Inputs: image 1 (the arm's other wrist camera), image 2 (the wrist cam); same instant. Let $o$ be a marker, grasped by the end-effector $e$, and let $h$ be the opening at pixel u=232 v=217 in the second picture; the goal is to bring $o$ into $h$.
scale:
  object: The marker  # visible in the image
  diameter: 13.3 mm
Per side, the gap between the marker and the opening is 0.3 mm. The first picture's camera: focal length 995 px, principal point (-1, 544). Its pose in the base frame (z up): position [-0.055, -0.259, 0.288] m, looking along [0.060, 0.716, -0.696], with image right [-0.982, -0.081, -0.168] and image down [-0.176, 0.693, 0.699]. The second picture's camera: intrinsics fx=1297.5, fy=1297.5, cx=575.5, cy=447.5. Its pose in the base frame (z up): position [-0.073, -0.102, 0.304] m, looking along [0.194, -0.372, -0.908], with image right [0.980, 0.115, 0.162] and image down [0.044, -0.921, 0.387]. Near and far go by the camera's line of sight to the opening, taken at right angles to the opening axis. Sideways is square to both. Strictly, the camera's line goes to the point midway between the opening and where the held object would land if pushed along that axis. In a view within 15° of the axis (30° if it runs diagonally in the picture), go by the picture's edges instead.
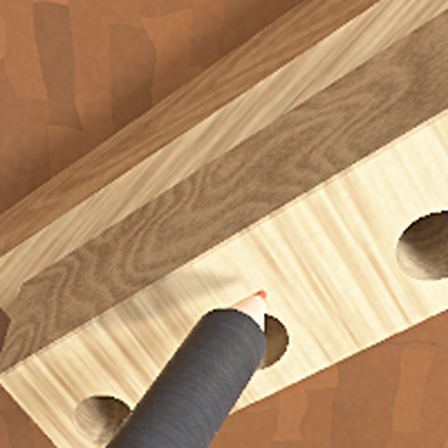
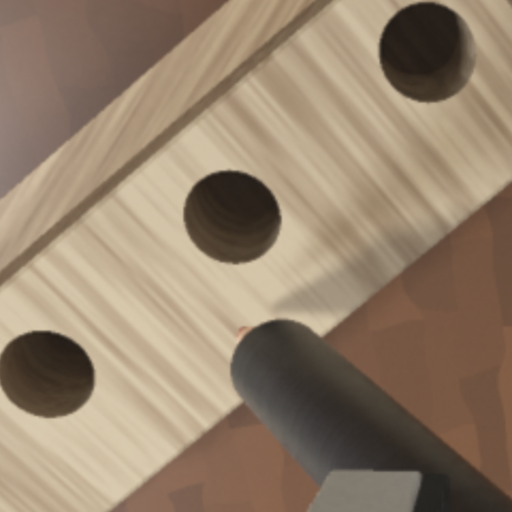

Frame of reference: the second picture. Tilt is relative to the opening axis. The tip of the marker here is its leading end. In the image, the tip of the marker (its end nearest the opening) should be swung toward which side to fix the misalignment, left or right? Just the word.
right

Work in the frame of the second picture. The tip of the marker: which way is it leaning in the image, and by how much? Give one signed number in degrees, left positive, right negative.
18.0°

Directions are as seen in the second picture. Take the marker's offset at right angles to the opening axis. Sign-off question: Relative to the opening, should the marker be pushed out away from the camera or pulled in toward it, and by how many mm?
In toward the camera, 14.1 mm

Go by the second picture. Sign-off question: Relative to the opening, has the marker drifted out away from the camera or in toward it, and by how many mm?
Out away from the camera, 14.1 mm

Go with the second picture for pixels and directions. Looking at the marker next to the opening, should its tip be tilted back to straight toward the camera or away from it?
Its tip should be tilted back toward the camera.

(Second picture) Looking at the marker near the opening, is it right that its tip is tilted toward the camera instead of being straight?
No

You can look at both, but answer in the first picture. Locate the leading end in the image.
(262, 293)

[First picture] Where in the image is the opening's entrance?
(253, 342)

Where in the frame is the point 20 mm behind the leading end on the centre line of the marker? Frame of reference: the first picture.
(225, 347)

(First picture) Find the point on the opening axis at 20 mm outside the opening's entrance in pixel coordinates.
(254, 401)

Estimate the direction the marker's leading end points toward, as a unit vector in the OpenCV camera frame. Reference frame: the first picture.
[0.48, -0.63, 0.61]

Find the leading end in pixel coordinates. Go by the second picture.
(243, 331)

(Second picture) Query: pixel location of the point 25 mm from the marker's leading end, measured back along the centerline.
(295, 382)

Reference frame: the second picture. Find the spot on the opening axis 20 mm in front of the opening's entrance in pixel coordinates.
(220, 252)

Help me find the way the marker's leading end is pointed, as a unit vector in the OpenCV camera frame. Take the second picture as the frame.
[-0.48, -0.34, 0.81]

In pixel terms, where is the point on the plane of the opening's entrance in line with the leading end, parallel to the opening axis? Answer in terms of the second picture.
(246, 317)

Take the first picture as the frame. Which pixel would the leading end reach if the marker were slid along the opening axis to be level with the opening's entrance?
(262, 274)

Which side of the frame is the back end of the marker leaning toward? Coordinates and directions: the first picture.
Left
